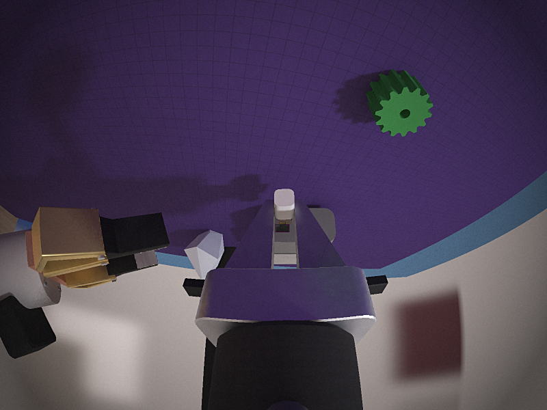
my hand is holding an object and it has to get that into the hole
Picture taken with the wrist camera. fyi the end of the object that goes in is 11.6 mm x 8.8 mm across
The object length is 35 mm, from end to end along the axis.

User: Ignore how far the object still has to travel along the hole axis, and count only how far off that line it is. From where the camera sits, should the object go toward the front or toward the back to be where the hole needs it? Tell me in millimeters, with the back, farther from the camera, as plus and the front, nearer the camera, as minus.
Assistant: +3.1 mm

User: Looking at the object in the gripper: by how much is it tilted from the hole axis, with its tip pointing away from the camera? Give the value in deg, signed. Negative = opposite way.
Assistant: -1
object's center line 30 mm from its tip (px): [284, 201]
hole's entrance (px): [282, 228]
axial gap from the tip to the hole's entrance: 23.7 mm
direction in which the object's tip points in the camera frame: [0.04, 0.50, 0.86]

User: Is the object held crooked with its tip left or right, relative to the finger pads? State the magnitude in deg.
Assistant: left, 1°
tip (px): [284, 220]
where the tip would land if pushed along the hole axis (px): [284, 231]

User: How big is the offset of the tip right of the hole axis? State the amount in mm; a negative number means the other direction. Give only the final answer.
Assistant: 1.6
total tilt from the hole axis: 2°
